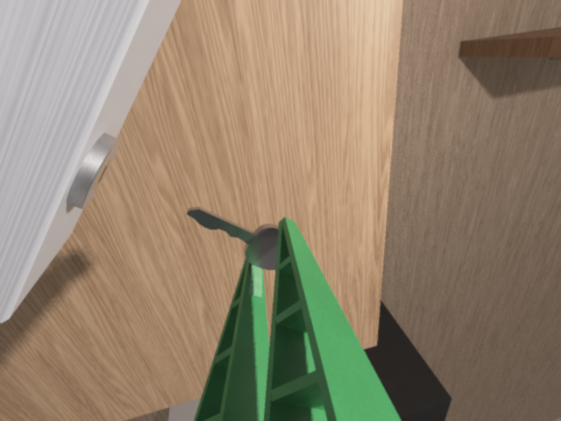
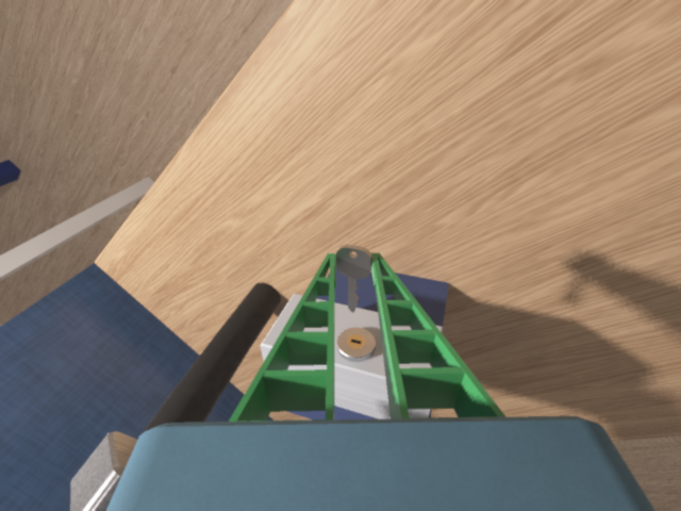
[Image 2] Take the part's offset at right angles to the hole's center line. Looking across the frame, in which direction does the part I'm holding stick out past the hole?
To the left.
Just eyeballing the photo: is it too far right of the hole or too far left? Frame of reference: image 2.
It's too far left.
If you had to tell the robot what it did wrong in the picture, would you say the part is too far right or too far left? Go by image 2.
I'd say it's too far left.
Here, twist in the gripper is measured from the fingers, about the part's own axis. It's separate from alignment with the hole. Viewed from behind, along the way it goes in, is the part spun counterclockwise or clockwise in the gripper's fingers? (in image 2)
clockwise
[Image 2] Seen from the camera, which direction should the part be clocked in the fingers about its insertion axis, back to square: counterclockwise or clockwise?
counterclockwise
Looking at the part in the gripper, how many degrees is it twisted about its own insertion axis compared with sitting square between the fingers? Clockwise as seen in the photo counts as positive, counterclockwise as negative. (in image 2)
19°
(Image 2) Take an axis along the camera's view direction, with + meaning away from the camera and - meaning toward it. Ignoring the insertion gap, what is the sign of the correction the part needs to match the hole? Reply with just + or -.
+
